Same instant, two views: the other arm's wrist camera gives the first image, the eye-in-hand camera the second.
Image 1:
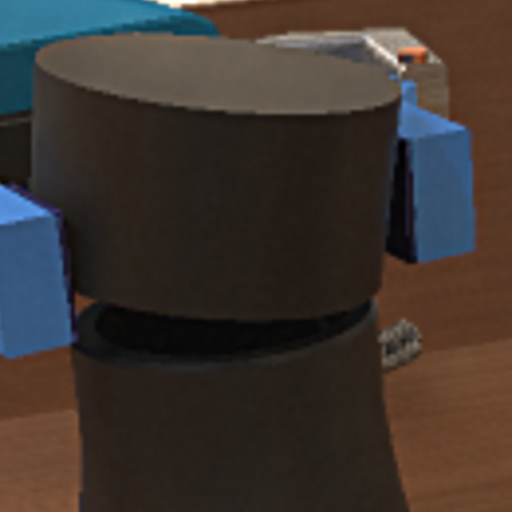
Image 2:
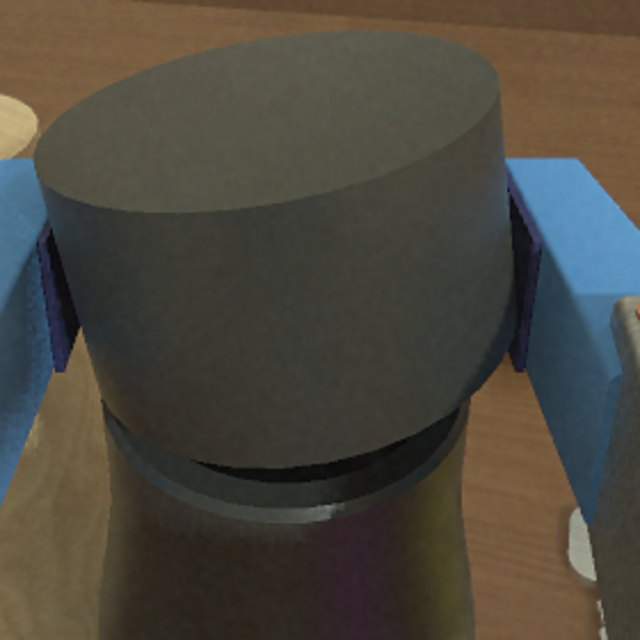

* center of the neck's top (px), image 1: (222, 312)
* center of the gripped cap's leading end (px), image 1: (206, 267)
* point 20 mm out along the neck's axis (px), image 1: (207, 167)
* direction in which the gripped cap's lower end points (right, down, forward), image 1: [-0.10, 0.89, 0.44]
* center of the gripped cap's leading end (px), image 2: (302, 311)
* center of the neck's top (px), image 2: (286, 361)
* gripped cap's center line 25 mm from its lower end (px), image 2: (266, 110)
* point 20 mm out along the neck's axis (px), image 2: (285, 215)
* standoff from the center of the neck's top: 6.9 mm
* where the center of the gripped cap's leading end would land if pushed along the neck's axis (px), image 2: (302, 358)
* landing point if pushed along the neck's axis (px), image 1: (211, 316)
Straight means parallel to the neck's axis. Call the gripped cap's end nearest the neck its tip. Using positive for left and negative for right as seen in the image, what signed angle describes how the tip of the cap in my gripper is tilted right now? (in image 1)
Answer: 10°
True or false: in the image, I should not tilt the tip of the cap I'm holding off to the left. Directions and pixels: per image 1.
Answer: True
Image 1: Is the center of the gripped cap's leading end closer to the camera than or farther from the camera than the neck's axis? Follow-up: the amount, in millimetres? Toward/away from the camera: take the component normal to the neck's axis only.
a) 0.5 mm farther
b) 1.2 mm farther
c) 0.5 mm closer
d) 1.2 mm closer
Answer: d
